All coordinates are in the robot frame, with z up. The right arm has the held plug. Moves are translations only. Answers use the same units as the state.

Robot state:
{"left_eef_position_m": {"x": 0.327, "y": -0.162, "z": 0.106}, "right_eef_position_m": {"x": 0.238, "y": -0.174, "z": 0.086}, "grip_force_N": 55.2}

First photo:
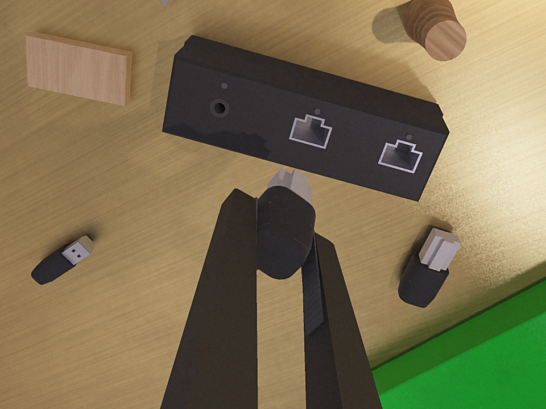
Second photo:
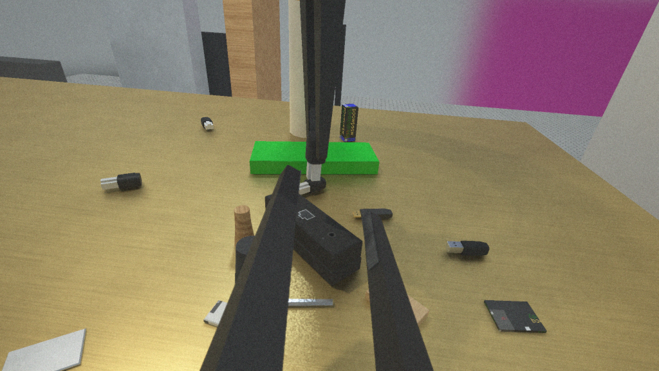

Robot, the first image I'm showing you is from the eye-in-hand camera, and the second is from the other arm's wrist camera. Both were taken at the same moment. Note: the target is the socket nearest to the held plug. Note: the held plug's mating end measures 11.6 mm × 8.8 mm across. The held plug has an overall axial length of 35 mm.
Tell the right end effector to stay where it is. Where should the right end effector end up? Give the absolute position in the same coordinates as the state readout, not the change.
{"x": 0.238, "y": -0.174, "z": 0.086}
